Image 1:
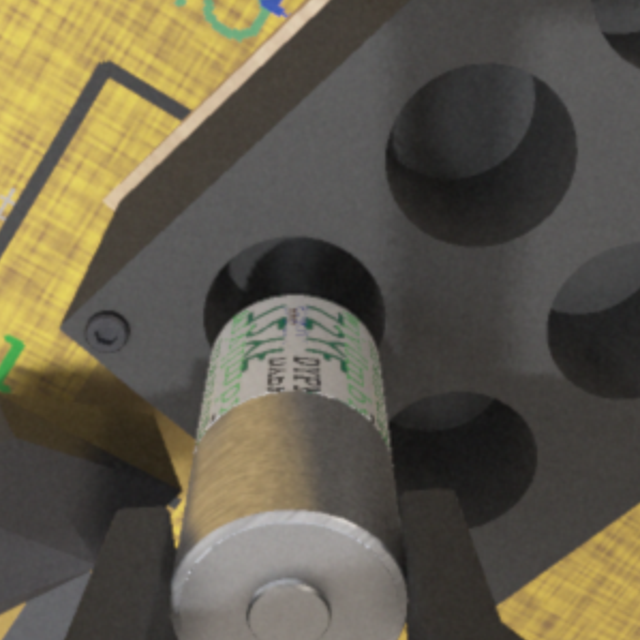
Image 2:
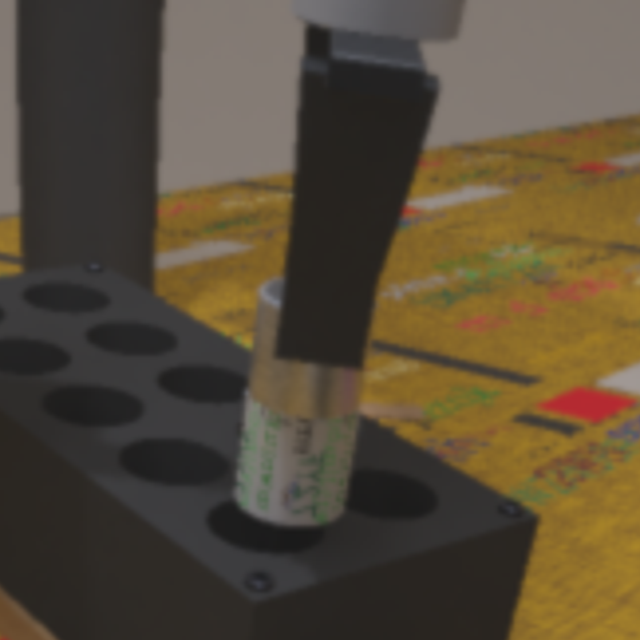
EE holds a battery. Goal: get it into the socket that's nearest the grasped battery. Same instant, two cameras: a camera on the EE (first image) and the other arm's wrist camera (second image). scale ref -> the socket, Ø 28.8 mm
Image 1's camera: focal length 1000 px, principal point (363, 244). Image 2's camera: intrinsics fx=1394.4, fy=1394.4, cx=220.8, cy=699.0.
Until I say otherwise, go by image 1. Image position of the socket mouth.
(294, 319)
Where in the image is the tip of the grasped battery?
(295, 370)
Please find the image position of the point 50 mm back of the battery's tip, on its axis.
(289, 609)
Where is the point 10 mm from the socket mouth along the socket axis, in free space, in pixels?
(294, 351)
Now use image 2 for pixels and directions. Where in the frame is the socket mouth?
(265, 525)
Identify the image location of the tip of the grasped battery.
(289, 501)
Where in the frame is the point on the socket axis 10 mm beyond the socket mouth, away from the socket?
(270, 487)
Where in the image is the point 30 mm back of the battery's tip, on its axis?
(306, 382)
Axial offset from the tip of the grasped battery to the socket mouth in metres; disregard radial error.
0.0071 m
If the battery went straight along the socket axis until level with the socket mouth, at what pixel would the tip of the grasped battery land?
(285, 527)
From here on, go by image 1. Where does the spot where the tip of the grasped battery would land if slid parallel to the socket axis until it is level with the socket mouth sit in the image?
(295, 347)
